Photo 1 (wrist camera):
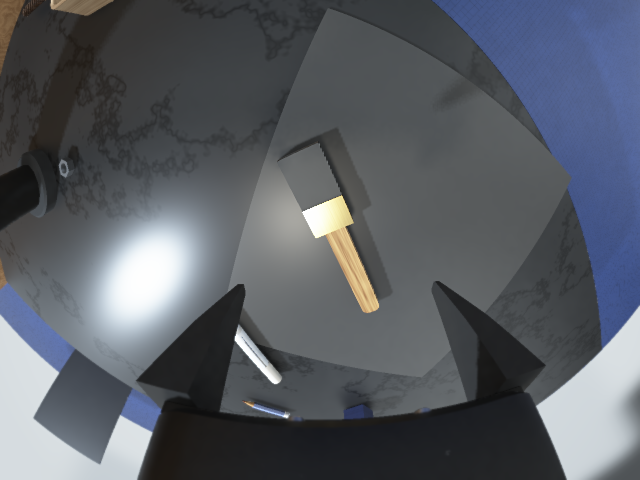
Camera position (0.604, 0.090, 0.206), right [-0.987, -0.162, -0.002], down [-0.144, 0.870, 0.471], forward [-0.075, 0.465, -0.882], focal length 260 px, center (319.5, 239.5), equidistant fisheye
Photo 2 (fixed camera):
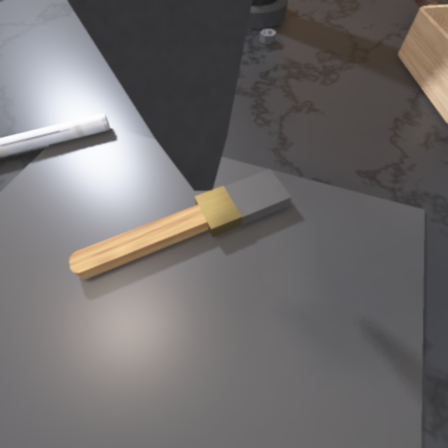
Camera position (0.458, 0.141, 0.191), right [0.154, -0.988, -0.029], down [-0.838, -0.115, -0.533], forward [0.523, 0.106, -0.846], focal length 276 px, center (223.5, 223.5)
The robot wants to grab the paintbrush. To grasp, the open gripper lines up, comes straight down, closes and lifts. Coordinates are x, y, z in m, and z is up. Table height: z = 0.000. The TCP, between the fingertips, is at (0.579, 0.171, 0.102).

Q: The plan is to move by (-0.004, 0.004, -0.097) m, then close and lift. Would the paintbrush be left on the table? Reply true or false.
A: false

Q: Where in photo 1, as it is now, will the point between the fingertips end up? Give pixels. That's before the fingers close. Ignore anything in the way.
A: (336, 221)

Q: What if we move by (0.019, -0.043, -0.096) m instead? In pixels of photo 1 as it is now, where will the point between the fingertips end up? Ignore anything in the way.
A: (319, 162)

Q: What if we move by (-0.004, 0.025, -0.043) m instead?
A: (336, 278)

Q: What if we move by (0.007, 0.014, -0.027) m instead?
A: (321, 277)

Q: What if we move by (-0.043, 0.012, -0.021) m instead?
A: (400, 290)
